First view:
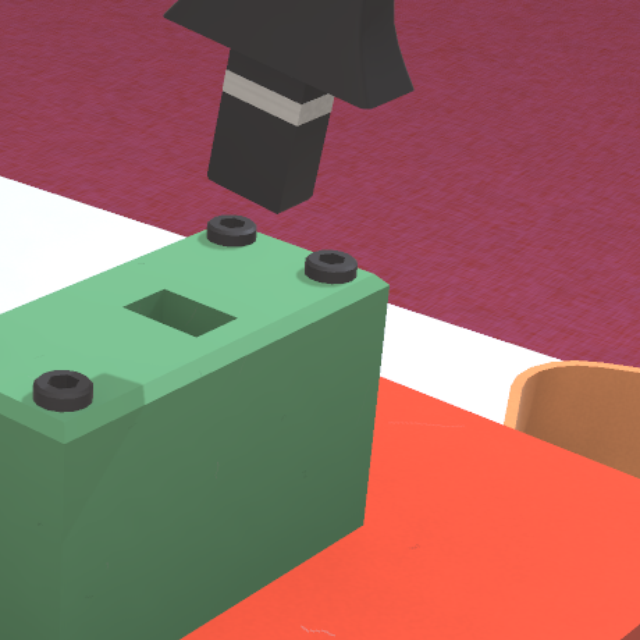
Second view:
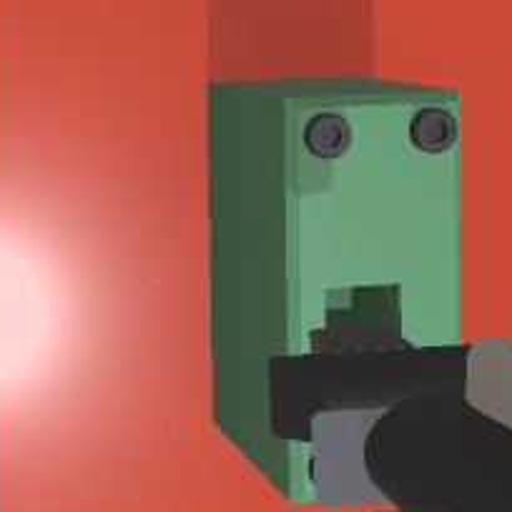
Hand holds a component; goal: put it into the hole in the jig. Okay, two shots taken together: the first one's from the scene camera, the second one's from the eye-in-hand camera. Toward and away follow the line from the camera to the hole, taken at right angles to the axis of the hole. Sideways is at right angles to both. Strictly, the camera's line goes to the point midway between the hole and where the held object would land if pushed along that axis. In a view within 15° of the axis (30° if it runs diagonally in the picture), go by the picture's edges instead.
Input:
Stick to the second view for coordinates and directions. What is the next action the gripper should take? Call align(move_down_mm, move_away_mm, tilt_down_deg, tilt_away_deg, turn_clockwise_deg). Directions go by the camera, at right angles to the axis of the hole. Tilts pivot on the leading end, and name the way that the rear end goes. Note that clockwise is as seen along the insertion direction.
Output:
align(-5.5, 9.4, -4, 7, 2)
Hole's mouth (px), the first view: (180, 312)
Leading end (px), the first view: (258, 189)
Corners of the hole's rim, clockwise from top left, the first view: (122, 307), (164, 288), (238, 318), (196, 337)
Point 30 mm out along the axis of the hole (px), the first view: (193, 72)
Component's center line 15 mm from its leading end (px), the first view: (283, 67)
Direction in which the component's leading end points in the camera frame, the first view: [-0.14, 0.83, 0.55]
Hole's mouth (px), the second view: (363, 312)
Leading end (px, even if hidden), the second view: (348, 350)
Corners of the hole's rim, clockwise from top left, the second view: (324, 288), (400, 283), (401, 335), (325, 341)
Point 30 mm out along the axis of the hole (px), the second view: (470, 373)
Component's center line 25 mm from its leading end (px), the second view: (413, 413)
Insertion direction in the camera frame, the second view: [-0.14, -0.06, 0.99]
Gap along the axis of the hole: 19.1 mm
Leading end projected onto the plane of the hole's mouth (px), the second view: (292, 313)
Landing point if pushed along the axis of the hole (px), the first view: (247, 342)
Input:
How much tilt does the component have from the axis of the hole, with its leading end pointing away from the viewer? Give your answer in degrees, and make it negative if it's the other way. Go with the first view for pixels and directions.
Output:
+6
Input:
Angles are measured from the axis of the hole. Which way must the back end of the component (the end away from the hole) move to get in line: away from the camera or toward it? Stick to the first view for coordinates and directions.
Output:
Away from the camera
